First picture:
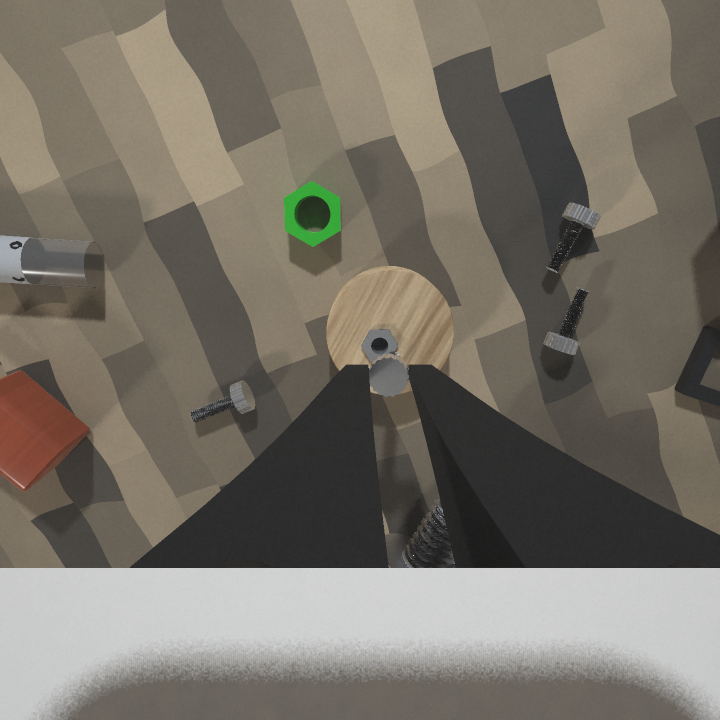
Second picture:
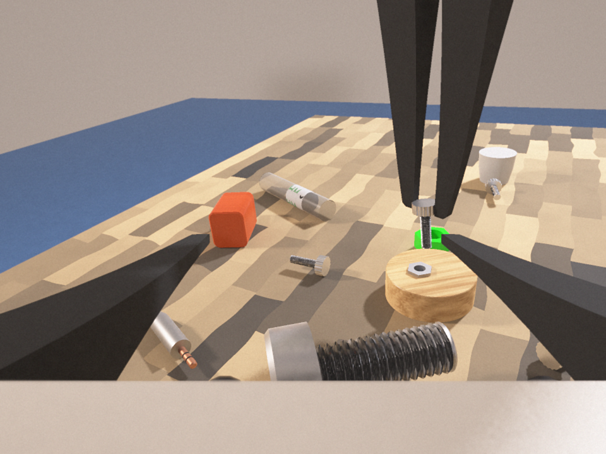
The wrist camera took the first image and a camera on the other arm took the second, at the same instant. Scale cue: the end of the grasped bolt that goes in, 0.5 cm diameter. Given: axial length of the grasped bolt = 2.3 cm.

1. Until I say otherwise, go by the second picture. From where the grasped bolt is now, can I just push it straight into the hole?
Not yet. Swing the grasped bolt's tail end 5° right and 4° closer to the camera, pivoting on its tip. Shift the grasped bolt 2.7 mm left and 3.0 mm farther from the camera. Then guide it straight in.
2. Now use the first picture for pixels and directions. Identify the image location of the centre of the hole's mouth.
[379, 345]
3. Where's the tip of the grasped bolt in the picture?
[393, 358]
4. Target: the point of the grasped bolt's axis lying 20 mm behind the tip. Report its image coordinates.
[389, 374]
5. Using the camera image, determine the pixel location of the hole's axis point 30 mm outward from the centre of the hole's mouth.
[382, 367]
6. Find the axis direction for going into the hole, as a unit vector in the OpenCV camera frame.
[0.00, -0.24, 0.97]
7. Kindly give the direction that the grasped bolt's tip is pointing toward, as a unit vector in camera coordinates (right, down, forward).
[0.11, -0.24, 0.97]
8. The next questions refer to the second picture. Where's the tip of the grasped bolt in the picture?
[426, 247]
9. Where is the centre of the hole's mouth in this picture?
[419, 268]
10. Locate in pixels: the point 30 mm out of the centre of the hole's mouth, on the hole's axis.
[422, 216]
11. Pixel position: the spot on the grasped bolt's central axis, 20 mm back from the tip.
[425, 209]
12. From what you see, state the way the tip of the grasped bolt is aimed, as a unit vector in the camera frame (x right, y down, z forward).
[0.15, 0.91, 0.38]
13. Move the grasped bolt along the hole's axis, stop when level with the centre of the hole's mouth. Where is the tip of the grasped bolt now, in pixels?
[424, 271]
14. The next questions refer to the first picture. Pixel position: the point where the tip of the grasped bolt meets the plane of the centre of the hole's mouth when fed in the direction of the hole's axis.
[390, 348]
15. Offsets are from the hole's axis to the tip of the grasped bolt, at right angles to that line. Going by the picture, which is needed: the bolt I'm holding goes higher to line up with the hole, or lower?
higher
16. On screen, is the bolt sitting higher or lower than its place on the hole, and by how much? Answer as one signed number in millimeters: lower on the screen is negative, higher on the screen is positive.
-1.0 mm
